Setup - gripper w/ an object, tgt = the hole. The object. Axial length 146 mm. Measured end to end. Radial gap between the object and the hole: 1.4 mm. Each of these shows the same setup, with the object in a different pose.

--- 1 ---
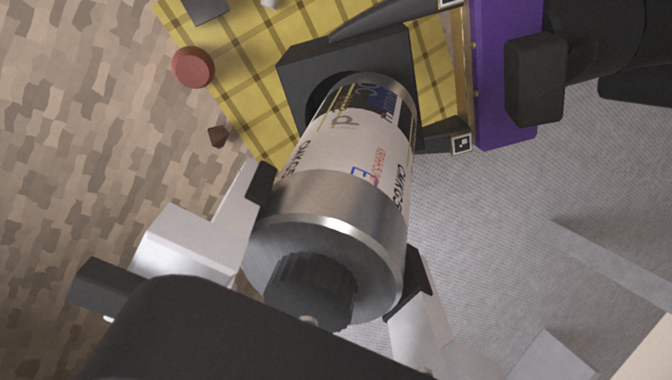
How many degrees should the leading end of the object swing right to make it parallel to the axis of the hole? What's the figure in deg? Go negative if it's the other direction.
-12
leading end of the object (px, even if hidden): (368, 118)
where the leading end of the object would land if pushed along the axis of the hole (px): (368, 112)
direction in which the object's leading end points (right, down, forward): [0.22, -0.61, 0.76]

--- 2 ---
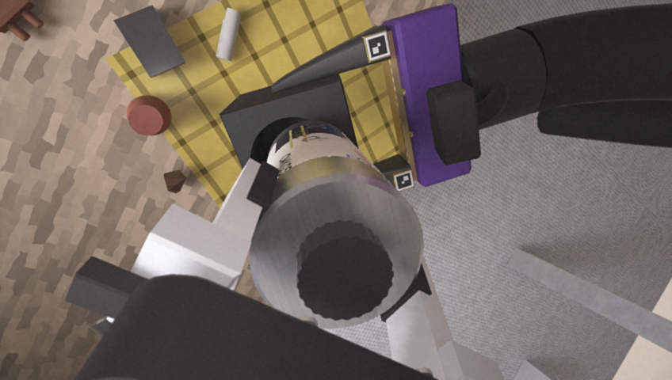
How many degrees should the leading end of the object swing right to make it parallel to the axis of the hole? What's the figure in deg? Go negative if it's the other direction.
4
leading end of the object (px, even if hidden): (312, 164)
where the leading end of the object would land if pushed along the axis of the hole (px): (312, 160)
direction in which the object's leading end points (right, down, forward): [-0.14, -0.33, 0.93]

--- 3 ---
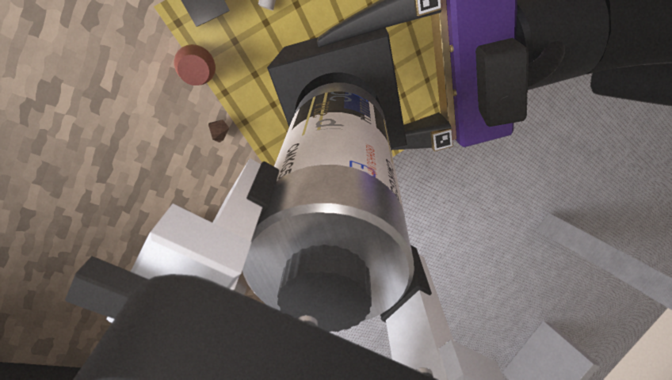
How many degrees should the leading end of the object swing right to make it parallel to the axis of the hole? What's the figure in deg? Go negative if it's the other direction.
0
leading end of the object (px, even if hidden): (339, 127)
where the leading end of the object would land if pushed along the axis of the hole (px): (340, 113)
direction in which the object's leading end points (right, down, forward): [0.04, -0.56, 0.83]
